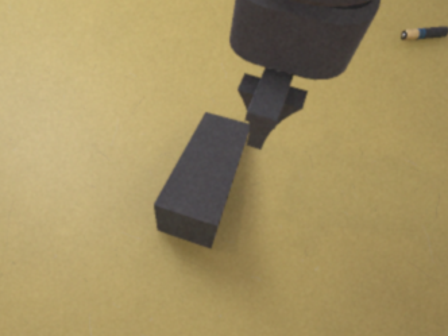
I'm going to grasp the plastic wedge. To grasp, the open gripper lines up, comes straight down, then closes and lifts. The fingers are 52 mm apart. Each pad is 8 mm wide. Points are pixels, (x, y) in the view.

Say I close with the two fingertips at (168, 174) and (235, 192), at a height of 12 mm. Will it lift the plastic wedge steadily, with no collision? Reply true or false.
true
